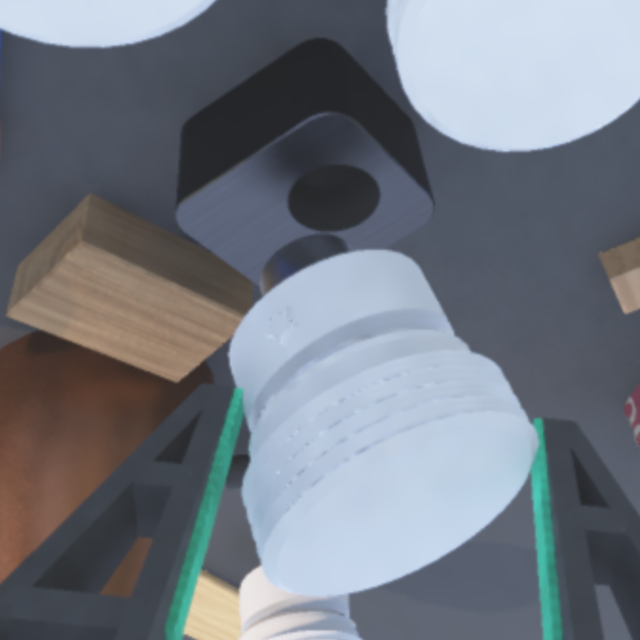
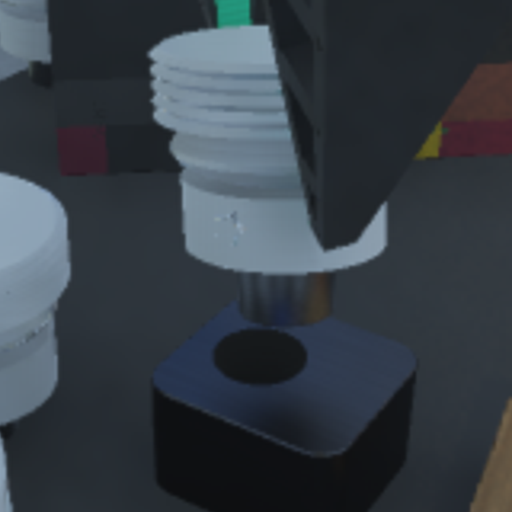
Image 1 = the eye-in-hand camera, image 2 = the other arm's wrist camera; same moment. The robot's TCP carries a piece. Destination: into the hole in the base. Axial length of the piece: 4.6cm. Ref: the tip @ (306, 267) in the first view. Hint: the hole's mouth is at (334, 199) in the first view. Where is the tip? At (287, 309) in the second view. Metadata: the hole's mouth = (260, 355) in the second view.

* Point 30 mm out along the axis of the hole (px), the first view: (352, 331)
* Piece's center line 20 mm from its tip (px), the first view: (345, 361)
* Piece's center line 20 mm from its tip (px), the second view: (283, 198)
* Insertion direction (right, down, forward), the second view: [-0.06, 0.83, 0.56]
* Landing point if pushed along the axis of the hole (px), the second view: (285, 372)
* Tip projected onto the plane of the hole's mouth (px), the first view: (301, 211)
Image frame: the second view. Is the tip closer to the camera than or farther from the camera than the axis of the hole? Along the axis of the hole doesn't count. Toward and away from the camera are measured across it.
Closer
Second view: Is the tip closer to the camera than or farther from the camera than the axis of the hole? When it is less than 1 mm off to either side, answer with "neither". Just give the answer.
Closer
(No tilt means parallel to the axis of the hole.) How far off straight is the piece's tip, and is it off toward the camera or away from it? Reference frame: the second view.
14°, toward the camera
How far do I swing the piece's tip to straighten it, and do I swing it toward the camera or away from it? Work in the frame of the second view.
14°, away from the camera
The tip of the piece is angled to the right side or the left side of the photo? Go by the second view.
It is angled to the right side.
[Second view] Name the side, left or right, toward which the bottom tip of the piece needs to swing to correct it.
left
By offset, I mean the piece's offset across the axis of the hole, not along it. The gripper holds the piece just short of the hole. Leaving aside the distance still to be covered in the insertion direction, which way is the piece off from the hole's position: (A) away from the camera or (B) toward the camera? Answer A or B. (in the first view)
A
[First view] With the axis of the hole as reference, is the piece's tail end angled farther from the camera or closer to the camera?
Farther
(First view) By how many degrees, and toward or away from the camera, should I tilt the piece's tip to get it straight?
3 degrees, away from the camera.
